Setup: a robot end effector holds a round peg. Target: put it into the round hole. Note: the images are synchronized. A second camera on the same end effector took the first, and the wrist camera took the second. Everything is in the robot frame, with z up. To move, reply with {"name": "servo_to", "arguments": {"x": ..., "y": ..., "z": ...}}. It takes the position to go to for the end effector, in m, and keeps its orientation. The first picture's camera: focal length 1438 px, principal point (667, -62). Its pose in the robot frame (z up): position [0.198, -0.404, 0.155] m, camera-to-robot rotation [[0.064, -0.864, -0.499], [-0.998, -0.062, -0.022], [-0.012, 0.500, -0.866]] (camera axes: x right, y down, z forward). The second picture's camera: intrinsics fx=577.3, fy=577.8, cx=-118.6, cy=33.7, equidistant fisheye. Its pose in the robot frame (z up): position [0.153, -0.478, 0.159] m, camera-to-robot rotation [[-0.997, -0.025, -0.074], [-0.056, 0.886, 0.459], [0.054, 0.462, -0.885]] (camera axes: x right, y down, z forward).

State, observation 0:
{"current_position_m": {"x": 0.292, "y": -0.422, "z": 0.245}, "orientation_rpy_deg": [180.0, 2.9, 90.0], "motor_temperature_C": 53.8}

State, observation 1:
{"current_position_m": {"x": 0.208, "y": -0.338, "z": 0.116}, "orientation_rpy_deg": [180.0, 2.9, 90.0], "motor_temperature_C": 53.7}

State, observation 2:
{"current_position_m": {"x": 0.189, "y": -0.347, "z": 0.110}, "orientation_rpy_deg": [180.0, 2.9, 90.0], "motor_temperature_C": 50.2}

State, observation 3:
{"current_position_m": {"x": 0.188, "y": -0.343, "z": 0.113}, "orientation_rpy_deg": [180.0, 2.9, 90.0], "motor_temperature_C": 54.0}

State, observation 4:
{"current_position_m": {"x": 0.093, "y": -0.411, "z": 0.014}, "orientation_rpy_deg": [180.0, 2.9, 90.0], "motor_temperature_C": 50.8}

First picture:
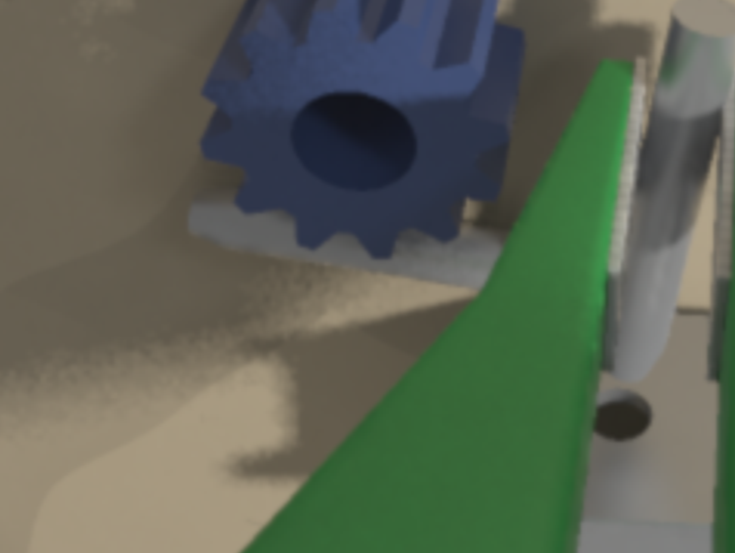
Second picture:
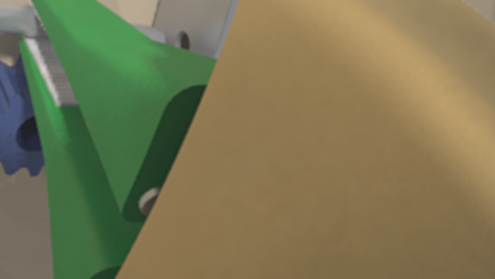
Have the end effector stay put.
{"name": "servo_to", "arguments": {"x": 0.093, "y": -0.411, "z": 0.014}}

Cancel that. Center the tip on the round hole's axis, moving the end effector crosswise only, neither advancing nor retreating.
{"name": "servo_to", "arguments": {"x": 0.093, "y": -0.410, "z": 0.015}}

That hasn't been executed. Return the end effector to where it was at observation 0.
{"name": "servo_to", "arguments": {"x": 0.292, "y": -0.422, "z": 0.245}}
